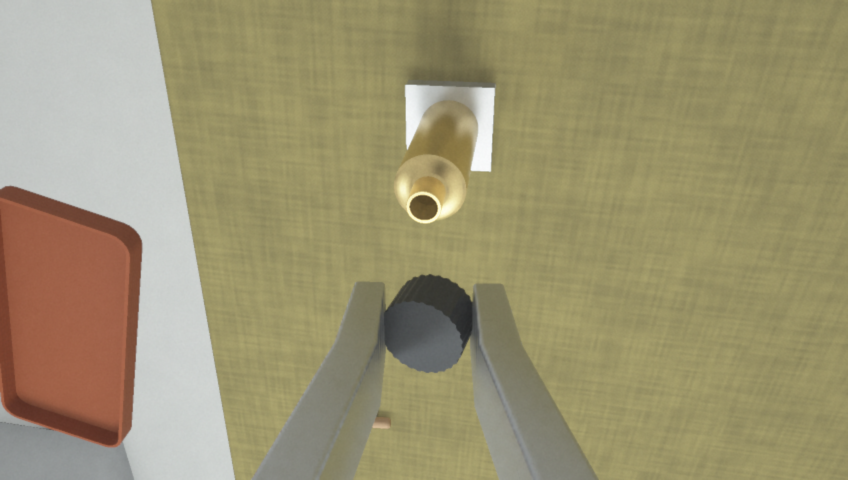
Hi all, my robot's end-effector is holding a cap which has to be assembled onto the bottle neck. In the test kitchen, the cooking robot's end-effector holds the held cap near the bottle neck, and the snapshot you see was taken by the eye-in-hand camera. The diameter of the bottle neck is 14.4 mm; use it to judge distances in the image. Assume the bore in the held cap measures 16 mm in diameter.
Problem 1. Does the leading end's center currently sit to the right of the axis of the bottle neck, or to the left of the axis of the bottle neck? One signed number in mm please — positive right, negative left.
12.3
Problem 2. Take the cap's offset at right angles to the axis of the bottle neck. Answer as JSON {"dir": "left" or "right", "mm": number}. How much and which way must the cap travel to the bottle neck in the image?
{"dir": "left", "mm": 12.3}
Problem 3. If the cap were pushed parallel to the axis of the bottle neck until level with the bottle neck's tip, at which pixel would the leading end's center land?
(467, 167)
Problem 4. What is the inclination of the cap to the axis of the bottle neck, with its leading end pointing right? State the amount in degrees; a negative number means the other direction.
11
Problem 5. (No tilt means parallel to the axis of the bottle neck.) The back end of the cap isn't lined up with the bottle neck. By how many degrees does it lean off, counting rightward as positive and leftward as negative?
-11°
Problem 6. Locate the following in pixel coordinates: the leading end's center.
(436, 309)
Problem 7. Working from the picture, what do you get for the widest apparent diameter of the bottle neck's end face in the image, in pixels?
36
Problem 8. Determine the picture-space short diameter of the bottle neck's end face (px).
31
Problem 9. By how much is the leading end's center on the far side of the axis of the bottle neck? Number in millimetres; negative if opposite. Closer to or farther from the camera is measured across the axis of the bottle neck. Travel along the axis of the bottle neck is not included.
-21.8
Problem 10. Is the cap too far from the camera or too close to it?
Too close to the camera, by 21.8 mm.
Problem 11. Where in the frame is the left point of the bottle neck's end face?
(406, 203)
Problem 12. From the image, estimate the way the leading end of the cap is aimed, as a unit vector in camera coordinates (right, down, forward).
[0.34, -0.47, 0.82]
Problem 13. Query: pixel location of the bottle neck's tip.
(423, 207)
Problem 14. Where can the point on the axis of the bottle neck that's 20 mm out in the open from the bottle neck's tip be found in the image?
(415, 232)
